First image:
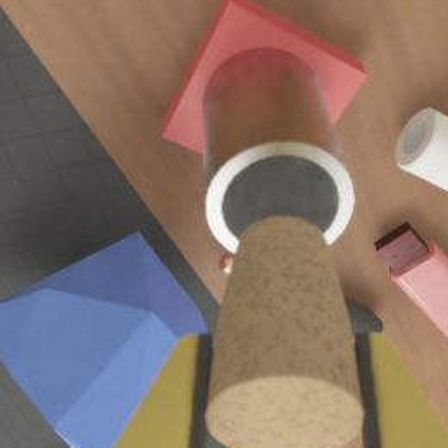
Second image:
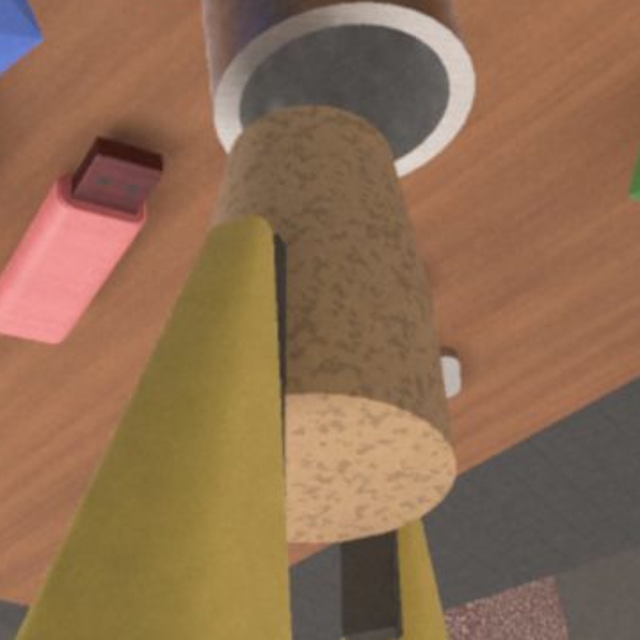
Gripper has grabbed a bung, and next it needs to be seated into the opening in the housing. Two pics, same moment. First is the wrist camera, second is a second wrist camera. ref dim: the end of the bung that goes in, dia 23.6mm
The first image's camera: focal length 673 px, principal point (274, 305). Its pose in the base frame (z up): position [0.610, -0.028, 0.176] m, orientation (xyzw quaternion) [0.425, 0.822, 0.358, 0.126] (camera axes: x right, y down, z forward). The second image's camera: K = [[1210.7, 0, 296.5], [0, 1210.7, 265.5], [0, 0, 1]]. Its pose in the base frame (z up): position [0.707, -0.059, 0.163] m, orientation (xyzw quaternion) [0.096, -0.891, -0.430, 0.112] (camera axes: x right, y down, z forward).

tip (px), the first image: (282, 250)
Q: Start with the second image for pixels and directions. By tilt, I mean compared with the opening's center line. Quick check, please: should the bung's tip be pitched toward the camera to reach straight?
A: Yes
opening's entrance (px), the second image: (344, 105)
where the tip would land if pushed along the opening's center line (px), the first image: (278, 227)
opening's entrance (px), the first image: (280, 207)
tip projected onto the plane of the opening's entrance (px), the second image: (302, 119)
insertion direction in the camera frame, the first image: [-0.10, -0.70, 0.71]
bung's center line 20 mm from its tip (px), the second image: (311, 311)
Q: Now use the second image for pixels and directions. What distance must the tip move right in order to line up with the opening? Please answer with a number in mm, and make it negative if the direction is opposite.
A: +5.0
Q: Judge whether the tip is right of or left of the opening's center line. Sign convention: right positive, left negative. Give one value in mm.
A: -5.0
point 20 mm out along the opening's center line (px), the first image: (292, 273)
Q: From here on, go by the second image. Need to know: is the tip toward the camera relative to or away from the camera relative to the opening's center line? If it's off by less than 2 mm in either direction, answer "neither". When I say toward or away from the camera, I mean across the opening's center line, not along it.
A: neither
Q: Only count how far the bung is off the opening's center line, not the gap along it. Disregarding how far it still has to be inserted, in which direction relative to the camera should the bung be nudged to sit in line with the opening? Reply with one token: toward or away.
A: toward
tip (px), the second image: (310, 167)
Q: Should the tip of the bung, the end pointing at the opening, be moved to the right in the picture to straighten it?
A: No
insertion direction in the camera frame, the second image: [-0.12, -0.79, 0.60]
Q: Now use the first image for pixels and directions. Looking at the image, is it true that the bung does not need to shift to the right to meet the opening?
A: No
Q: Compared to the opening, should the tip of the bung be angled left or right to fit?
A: Left.
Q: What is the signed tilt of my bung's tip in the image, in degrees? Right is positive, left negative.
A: 6°
